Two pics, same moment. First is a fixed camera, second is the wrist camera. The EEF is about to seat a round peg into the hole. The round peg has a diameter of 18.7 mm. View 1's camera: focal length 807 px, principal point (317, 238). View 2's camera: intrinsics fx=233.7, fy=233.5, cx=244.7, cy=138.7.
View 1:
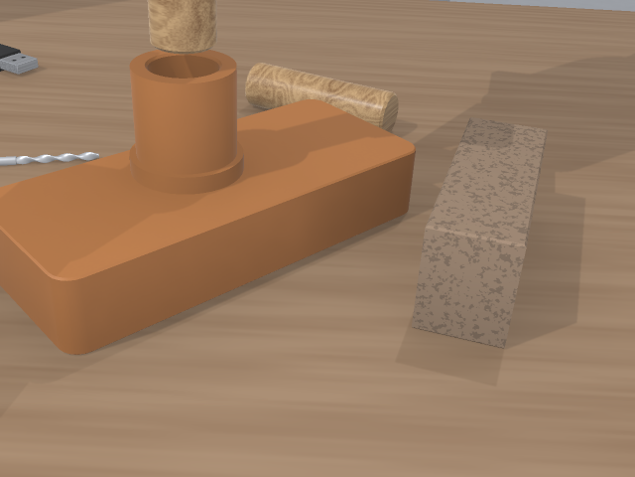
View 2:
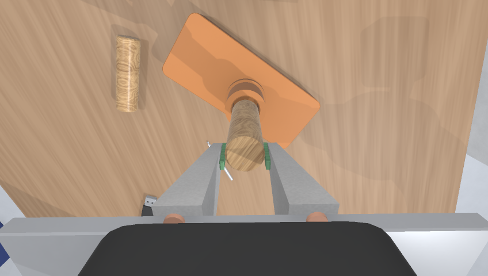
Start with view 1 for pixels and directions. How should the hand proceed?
It's lined up and straight, so guide it straight in.
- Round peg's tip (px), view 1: (184, 44)
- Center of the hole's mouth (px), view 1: (183, 64)
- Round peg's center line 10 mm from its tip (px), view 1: (182, 8)
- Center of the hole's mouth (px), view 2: (245, 110)
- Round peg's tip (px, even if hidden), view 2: (245, 112)
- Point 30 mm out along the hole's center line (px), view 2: (245, 125)
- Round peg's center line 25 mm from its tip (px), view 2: (245, 125)
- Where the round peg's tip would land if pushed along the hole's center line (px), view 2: (245, 109)
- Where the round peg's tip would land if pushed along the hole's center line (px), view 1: (184, 64)
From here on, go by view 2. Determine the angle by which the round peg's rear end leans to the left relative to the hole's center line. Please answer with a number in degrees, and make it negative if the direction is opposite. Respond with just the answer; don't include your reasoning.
0
